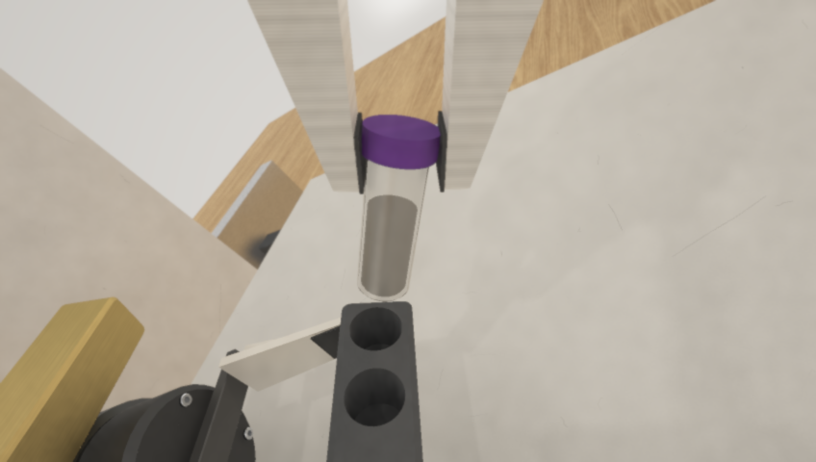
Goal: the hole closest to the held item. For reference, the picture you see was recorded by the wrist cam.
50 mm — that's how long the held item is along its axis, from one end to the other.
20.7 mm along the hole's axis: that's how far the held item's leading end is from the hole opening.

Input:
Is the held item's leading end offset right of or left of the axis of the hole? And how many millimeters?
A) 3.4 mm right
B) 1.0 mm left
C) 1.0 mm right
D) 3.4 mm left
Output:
A

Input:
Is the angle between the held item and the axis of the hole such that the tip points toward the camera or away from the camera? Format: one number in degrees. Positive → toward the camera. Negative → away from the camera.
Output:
+7

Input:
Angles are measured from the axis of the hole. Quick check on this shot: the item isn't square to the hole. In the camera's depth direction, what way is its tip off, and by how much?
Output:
Toward the camera, 7°

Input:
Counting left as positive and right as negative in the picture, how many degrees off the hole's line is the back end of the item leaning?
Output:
-9°

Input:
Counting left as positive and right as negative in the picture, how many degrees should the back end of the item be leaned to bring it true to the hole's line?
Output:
9°
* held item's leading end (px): (382, 285)
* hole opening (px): (375, 327)
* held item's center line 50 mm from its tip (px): (402, 126)
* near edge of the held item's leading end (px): (385, 301)
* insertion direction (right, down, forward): [0.01, 0.77, 0.63]
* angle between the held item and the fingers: 11°
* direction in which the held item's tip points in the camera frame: [-0.13, 0.85, 0.52]
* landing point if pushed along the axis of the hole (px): (385, 327)
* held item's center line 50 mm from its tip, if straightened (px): (371, 136)
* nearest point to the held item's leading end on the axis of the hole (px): (371, 286)
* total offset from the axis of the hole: 3.4 mm
